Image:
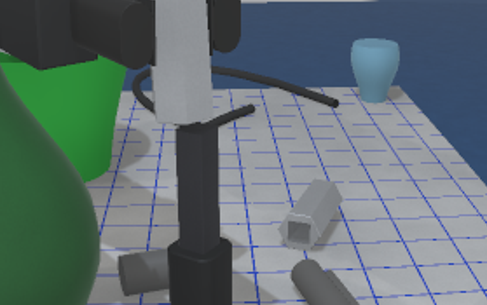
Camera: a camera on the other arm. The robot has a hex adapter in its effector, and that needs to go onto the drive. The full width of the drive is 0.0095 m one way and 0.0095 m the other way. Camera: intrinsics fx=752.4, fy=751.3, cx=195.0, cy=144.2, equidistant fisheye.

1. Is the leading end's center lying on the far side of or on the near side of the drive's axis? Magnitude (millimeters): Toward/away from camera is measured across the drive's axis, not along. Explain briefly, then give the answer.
Leading end at (183, 116), drive at (196, 127)
Gap along the axis ≈ 2.5 mm
Pushed straight on, it lands at (183, 124)
Its miss has a component of 3.7 px to the far side
Scale that way ≈ 1.1 px/mm
Offset = 3.7 / 1.1 = 3.4 mm
Answer: Far side, 3.4 mm
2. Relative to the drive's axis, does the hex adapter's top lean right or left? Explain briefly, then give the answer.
Leading end at (183, 116)
30 mm back along its center line: (176, 16)
If it were straight, that would be at (180, 16)
The difference has a component of 4.4 px left
At about 3.5 px/mm, that's 4.4 / 3.5 = 1.3 mm
Its top leans asin(1.3 / 30) = 2° that way, so its leading end points right
Answer: Left
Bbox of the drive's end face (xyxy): [173, 120, 219, 135]
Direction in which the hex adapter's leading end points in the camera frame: [0.07, 0.95, 0.29]
